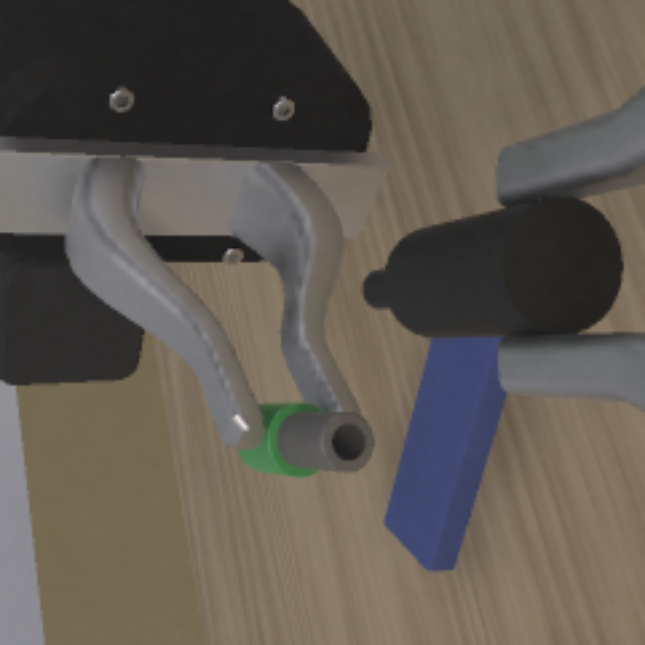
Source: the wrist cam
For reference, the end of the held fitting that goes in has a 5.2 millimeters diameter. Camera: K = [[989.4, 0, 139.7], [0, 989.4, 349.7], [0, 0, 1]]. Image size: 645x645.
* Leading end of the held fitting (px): [379, 289]
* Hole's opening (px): [348, 442]
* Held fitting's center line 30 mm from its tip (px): [519, 271]
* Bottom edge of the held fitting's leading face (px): [381, 309]
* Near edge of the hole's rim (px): [332, 444]
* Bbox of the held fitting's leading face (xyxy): [361, 269, 397, 309]
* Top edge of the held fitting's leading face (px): [378, 269]
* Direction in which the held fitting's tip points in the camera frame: [-0.23, 0.00, 0.97]
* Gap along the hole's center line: 16.0 mm
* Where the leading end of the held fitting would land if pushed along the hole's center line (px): [320, 302]
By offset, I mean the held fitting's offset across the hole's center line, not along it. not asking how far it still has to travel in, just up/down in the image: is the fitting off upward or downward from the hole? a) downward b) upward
b
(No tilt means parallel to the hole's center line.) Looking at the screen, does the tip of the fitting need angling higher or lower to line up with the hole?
Lower
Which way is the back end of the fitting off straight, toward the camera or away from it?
Toward the camera, by 5°.
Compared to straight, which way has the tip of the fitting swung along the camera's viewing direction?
Away from the camera
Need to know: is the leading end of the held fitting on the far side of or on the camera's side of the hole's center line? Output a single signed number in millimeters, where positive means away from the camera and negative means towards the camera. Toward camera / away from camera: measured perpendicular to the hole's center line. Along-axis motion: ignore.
-2.6
